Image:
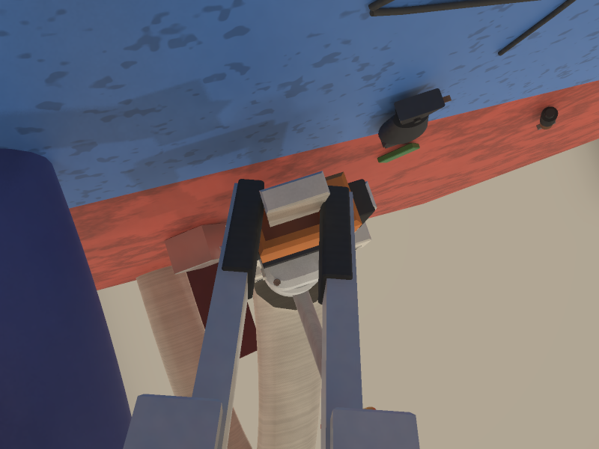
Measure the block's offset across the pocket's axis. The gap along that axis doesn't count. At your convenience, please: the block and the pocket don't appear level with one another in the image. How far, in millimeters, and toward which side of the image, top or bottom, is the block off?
Toward the top, 0.7 mm

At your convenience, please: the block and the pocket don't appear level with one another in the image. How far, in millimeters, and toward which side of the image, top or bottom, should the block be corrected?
Toward the bottom, 0.7 mm

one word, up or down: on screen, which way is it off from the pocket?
up

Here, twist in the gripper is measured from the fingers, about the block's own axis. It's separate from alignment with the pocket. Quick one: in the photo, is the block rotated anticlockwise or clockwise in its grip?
It's rotated anticlockwise in its grip.

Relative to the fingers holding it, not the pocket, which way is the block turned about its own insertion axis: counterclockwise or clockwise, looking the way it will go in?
Counterclockwise

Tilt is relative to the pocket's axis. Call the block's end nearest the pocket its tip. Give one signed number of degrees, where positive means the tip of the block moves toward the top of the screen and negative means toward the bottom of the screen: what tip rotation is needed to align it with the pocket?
-5

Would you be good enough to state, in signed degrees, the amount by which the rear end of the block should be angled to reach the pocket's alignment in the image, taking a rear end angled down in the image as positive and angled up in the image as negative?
-5°

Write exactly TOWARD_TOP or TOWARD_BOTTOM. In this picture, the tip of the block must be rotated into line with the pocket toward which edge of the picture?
TOWARD_BOTTOM
